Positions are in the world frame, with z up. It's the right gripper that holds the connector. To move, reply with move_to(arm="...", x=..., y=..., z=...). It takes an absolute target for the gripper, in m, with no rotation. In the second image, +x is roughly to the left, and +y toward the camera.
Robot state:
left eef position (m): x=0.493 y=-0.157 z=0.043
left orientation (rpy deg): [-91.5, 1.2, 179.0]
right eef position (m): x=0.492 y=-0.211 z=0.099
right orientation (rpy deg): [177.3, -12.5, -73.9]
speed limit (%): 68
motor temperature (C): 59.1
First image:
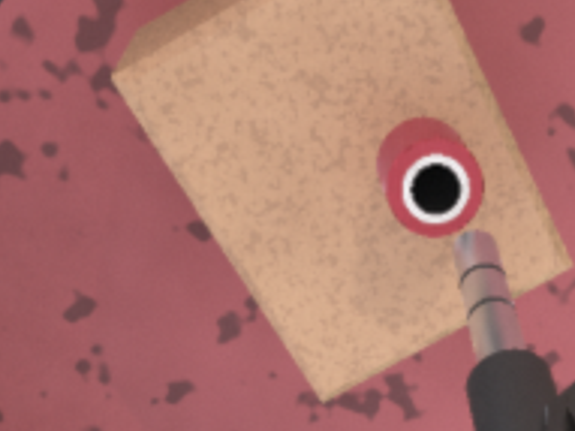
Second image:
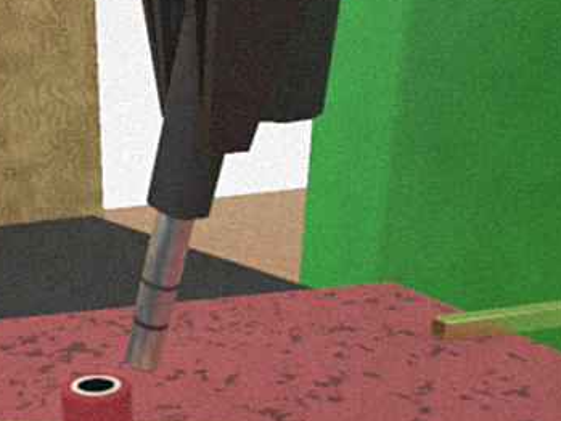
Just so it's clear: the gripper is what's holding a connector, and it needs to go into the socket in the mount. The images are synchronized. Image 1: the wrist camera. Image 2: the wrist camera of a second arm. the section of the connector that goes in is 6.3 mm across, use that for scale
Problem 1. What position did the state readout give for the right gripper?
x=0.492 y=-0.211 z=0.099
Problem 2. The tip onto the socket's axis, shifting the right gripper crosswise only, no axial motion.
move_to(arm="right", x=0.500, y=-0.211, z=0.099)
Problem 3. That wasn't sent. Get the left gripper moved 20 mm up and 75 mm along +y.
move_to(arm="left", x=0.493, y=-0.082, z=0.063)
